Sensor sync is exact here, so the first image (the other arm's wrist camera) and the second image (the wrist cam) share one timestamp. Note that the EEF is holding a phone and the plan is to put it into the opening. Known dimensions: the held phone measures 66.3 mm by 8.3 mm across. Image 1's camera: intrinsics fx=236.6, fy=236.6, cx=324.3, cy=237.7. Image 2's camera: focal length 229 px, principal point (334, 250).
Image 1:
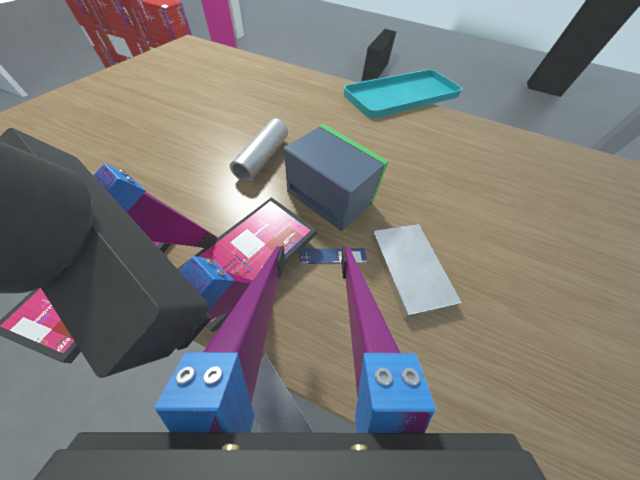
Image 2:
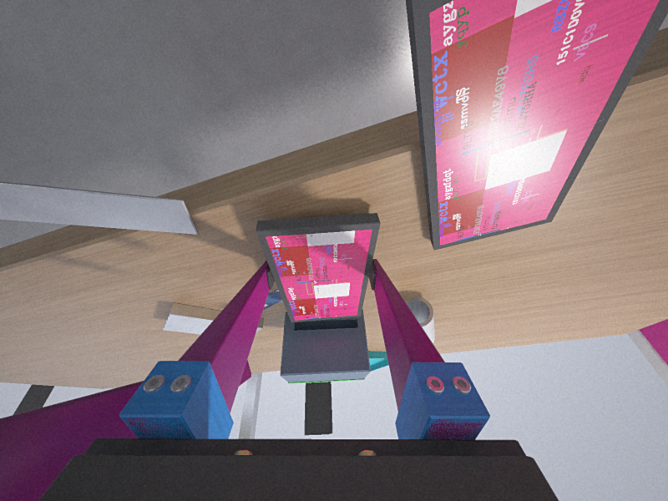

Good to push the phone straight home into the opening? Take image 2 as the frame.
No. Swing the phone's rear end 3° towards the camera, pivoting on its tip. Twist it 3° clockwise, as seen from its rear end. Then slide it straight in.

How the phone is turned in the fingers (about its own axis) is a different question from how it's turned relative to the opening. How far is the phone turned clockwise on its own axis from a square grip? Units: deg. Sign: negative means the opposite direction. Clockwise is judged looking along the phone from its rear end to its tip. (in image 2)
-5

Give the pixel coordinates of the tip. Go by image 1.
(293, 214)

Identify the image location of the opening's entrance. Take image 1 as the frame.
(311, 201)

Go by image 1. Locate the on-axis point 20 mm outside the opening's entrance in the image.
(298, 211)

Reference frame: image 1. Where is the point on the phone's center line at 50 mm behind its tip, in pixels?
(257, 245)

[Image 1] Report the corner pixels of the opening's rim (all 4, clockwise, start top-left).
(289, 182), (335, 215), (334, 220), (290, 188)

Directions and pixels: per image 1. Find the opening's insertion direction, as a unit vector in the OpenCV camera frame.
[0.65, -0.60, 0.46]

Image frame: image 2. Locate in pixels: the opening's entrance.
(326, 324)

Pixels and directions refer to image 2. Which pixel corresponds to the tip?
(325, 315)

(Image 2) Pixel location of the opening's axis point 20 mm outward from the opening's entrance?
(325, 318)

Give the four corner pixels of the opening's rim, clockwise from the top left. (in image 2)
(294, 321), (357, 319), (358, 327), (294, 330)

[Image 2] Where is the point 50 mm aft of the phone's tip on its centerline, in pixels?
(323, 290)

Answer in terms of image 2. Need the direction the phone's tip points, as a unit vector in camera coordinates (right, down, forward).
[0.00, 0.63, 0.78]

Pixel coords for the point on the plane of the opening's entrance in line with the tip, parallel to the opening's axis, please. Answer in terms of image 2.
(326, 324)

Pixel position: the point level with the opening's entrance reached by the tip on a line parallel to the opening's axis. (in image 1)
(311, 201)

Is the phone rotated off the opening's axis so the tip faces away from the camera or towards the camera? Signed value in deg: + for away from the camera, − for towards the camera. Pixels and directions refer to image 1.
-3

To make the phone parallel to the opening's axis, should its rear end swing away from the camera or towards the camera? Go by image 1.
towards

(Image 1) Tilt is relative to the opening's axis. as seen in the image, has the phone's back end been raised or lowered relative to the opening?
it's been lowered.

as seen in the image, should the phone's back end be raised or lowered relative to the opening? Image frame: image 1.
it should be raised.
